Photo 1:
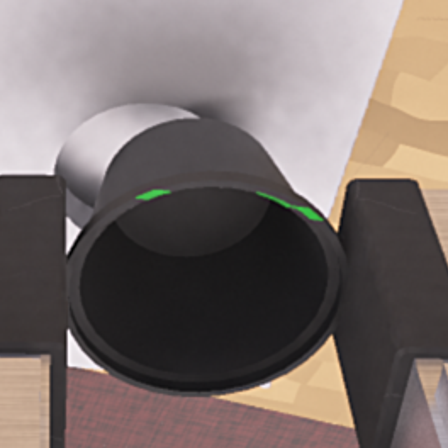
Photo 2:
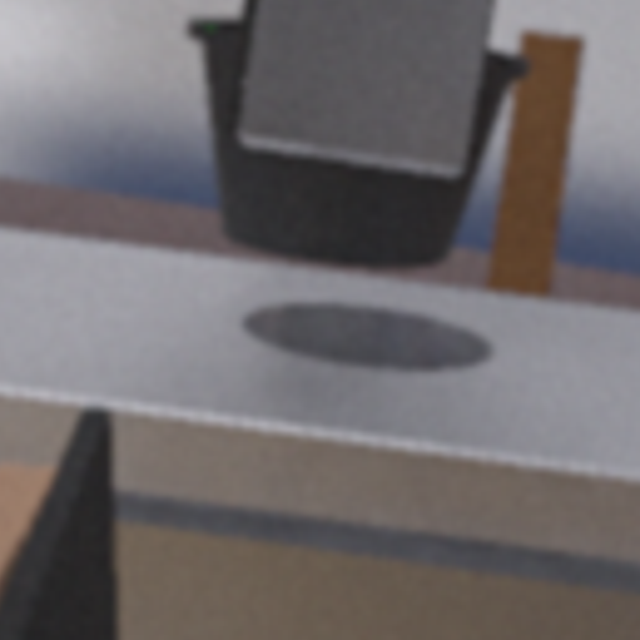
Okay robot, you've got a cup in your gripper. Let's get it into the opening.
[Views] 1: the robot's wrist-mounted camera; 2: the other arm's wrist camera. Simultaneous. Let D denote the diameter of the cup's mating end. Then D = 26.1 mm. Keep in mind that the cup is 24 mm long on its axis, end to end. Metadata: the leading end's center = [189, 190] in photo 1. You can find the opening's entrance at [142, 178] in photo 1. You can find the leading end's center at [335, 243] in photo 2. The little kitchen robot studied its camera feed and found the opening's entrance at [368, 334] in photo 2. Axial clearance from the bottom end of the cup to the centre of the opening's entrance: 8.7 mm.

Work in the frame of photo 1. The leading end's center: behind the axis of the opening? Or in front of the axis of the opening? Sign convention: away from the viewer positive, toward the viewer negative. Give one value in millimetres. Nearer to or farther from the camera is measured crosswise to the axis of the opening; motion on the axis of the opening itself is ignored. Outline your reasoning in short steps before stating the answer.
Photo 1: leading end at [189, 190], opening at [142, 178]
Photo 2: leading end at [335, 243], opening at [368, 334]
Let g be the gap along the axis, d the offset away from photo 1's camera, and s the offset to the right in photo 1
s ≈ 6.8 mm
In photo 1 it looks 2.4 mm out along the axis: 0.6 g + 0.8 d - 0.02 s = 2.4
In photo 2 it looks 9.8 mm out along the axis: 0.97 g + 0.06 d + 0.23 s = 9.8
Solving: g = 8.7 mm, d = -3.4 mm
Answer: -3.4
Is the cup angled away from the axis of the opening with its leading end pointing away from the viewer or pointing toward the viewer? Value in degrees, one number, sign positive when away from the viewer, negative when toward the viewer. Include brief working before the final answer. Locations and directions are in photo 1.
If it were straight, the cup would be seen about 37° from end-on
It's seen about 37° from end-on
Its back end leans 37 - 37 = 0°
Answer: 0
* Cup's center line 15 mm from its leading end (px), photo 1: [198, 254]
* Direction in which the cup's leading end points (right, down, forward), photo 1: [0.01, -0.57, 0.82]
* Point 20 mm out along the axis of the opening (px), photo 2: [389, 157]
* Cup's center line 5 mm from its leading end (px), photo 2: [340, 200]
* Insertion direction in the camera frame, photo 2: [-0.12, 0.98, 0.14]
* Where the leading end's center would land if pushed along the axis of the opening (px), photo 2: [326, 317]
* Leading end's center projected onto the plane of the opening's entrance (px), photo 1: [184, 156]
